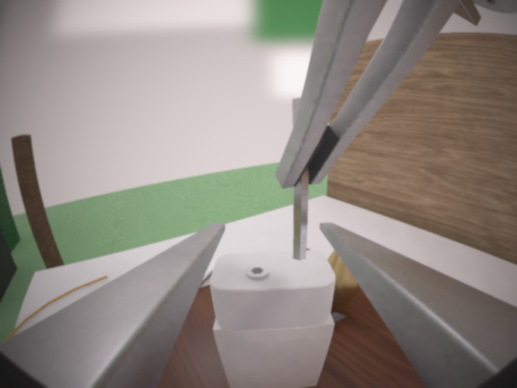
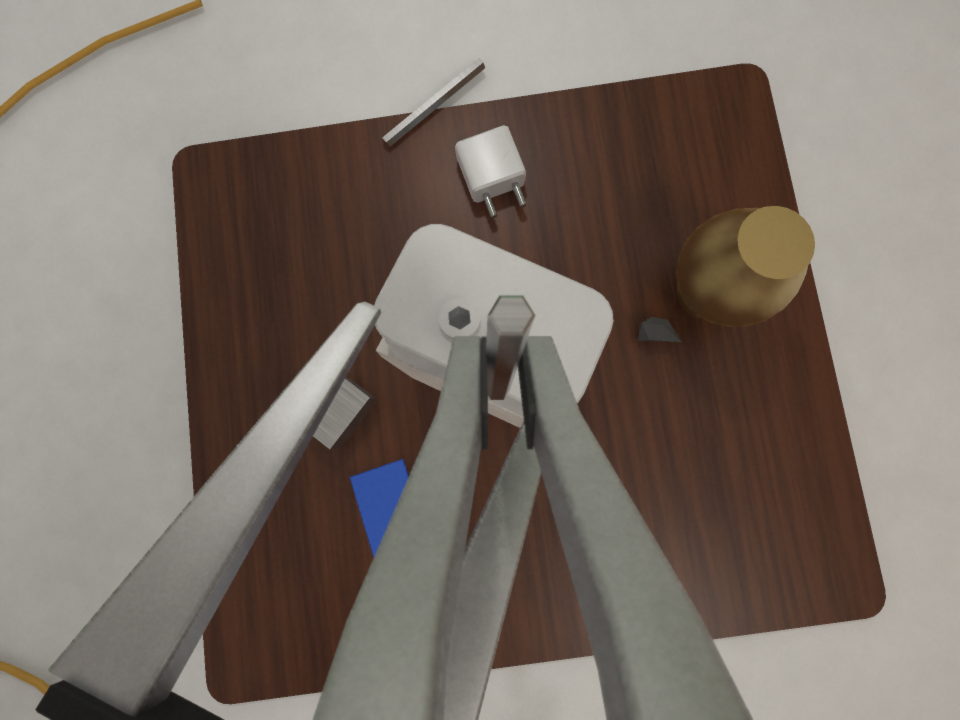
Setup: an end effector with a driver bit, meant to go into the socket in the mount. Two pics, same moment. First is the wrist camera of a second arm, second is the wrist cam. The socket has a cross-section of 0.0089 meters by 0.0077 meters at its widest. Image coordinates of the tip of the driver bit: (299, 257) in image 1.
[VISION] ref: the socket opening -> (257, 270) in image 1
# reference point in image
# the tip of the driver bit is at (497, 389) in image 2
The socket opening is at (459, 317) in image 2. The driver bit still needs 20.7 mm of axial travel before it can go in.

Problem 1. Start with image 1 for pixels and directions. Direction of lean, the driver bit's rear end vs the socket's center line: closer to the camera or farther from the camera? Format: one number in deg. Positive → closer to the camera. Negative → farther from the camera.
0.0
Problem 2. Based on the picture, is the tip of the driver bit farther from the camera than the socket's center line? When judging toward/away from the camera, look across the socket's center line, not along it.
no
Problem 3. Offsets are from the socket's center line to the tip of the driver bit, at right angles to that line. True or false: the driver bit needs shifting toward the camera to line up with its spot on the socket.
False
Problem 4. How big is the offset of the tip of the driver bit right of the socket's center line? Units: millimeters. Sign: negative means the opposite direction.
25.0
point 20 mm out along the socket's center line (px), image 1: (255, 243)
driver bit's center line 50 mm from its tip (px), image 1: (300, 164)
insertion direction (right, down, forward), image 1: [0.03, 0.97, 0.23]
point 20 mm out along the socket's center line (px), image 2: (457, 300)
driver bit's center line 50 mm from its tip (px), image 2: (503, 354)
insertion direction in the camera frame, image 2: [0.00, 0.20, 0.98]
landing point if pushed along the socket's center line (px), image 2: (495, 398)
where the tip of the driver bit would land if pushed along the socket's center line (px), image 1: (297, 287)
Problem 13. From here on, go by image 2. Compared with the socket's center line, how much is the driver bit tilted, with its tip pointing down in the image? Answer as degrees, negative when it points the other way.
0.0
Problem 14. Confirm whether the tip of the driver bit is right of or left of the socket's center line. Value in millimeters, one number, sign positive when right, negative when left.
12.7
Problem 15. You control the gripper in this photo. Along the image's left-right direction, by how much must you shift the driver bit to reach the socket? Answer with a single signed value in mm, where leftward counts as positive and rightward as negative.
+12.7 mm
